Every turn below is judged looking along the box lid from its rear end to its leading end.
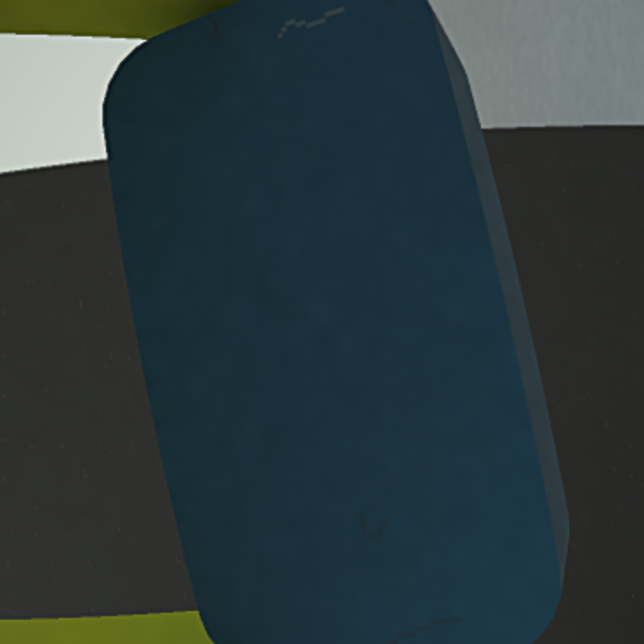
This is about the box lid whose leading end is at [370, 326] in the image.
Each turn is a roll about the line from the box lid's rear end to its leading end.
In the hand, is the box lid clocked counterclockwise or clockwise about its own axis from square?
counterclockwise
